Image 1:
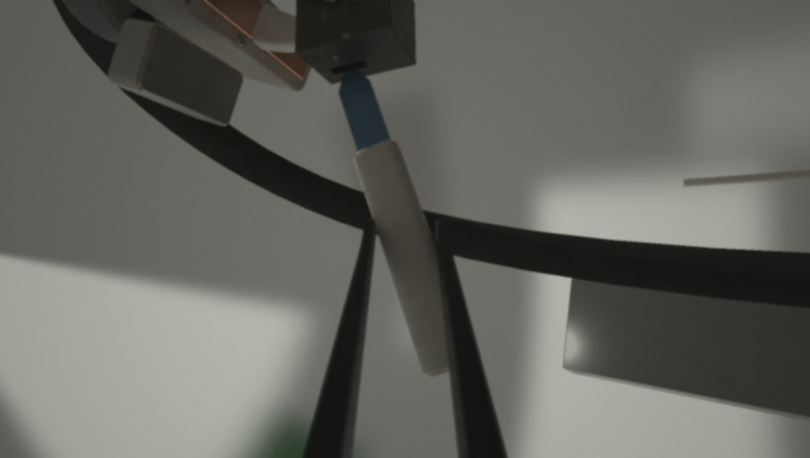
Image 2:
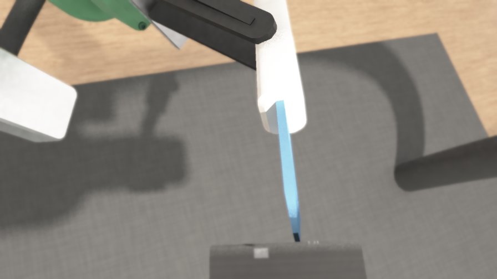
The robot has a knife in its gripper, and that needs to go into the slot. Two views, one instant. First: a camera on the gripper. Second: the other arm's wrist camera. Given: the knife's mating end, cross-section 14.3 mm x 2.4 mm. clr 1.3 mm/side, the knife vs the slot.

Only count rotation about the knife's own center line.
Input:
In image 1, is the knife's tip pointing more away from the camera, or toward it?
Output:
away
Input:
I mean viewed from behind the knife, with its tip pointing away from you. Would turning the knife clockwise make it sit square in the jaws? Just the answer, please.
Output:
yes
